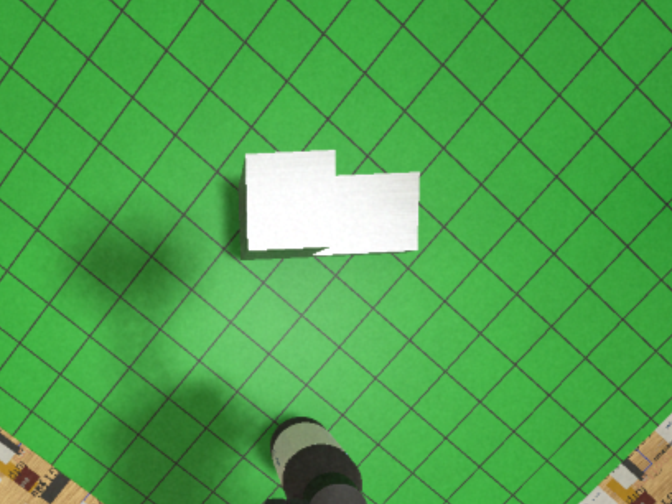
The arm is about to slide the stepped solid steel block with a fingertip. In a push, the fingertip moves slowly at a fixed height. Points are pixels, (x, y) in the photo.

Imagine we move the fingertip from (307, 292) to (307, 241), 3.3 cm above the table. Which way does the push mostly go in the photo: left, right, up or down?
up

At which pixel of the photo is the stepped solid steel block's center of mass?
(305, 214)

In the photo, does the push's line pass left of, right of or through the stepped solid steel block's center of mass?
Through it

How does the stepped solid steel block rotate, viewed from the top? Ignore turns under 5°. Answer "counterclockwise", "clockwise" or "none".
none
